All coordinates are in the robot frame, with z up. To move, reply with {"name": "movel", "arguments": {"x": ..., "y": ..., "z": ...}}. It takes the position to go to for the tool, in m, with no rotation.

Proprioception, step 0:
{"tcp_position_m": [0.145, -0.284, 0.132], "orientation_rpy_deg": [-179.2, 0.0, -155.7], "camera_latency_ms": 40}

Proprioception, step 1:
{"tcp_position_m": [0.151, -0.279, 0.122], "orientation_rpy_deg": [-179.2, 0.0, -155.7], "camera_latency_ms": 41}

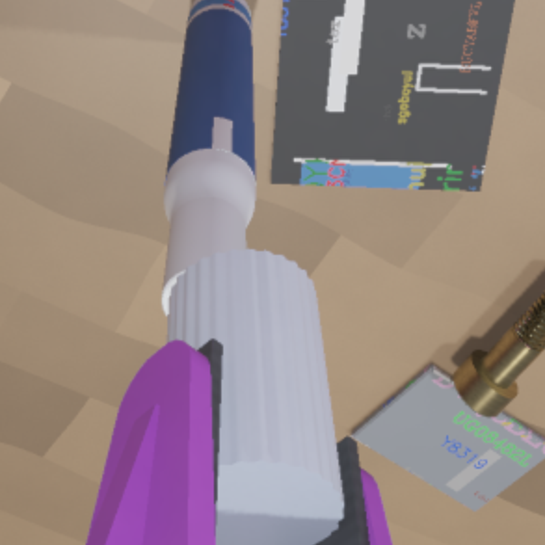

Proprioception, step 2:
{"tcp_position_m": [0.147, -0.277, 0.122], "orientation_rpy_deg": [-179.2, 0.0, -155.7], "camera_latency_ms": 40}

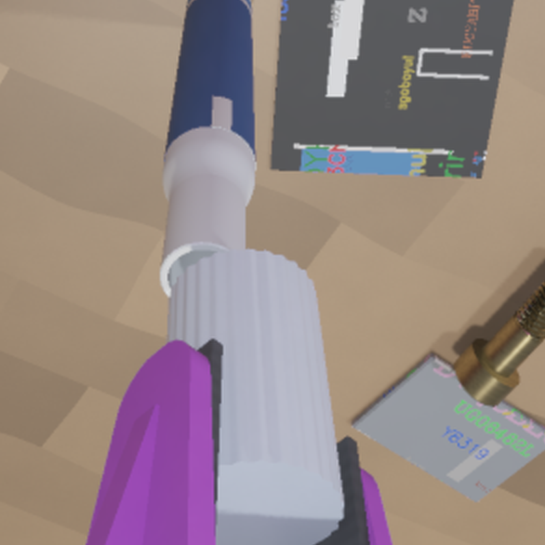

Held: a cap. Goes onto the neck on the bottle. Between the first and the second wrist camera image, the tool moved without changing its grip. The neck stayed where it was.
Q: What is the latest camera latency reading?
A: 40 ms
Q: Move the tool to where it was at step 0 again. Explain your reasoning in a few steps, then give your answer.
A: Now at [0.147, -0.277, 0.122]
Move by [-0.002, -0.007, 0.010]
x: 0.147 - 0.002 = 0.145
y: -0.277 - 0.007 = -0.284
z: 0.122 + 0.010 = 0.132
=> {"name": "movel", "arguments": {"x": 0.145, "y": -0.284, "z": 0.132}}
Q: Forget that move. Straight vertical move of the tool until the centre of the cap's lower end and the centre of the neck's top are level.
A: {"name": "movel", "arguments": {"x": 0.147, "y": -0.277, "z": 0.111}}
